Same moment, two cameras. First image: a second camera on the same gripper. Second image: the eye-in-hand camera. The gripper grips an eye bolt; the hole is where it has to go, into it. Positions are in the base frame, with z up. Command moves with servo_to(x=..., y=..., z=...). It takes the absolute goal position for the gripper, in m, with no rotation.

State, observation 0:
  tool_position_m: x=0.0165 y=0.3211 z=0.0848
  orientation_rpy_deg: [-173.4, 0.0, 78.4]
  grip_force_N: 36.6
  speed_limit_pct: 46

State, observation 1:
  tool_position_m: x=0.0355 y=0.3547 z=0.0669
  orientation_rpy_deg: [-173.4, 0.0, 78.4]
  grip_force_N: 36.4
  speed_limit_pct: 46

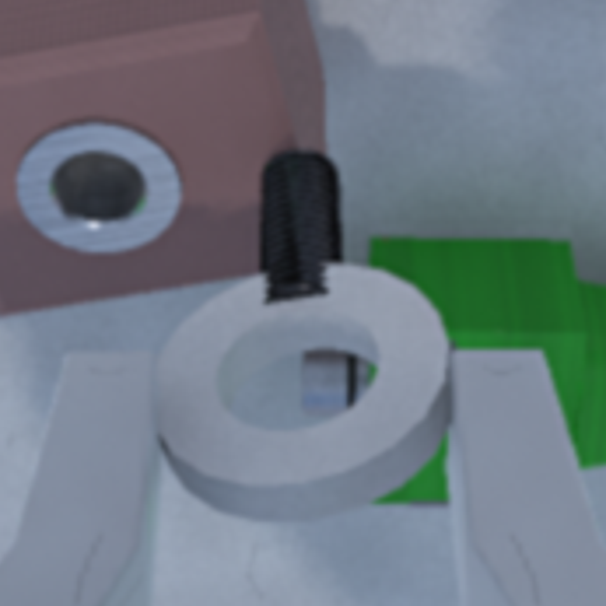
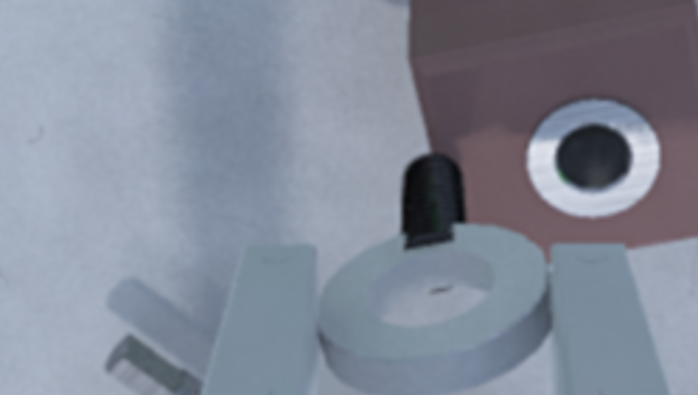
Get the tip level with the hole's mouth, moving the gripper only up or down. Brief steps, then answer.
Now at x=0.0355 y=0.3547 z=0.0669
Move by x=0.0000 y=0.0000 z=-0.0010
x: 0.0355 + 0.0000 = 0.0355
y: 0.3547 + 0.0000 = 0.3547
z: 0.0669 - 0.0010 = 0.0659
Answer: servo_to(x=0.0355, y=0.3547, z=0.0659)

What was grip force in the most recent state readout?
36.4 N

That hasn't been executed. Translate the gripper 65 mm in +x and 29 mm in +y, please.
servo_to(x=0.1005, y=0.3837, z=0.0669)
